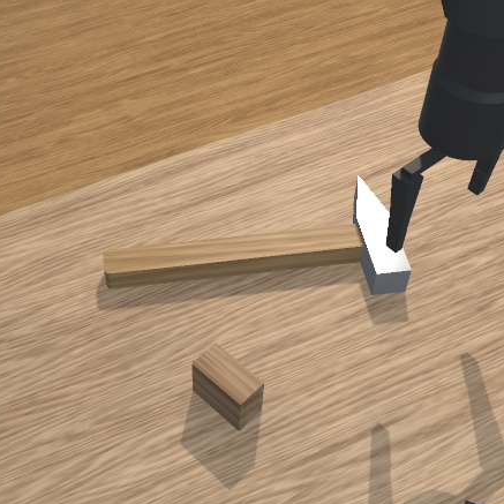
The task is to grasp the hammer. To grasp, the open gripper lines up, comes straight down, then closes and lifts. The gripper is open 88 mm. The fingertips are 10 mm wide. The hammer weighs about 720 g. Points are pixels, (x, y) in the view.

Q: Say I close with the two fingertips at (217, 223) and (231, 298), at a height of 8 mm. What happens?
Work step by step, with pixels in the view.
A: Way in: clear.
The fingers overlap it by 15 mm from their tips.
Width at the pads: 26 mm
Once gripped, the pads press on it head-on.
Weight: about 720 g
Center of mass: (359, 243), 121 mm horizontally from the middle of where it's gripped
That's more twist than the pads can resist.
Answer: It swings in the fingers, since they grip too far from its center of mass.
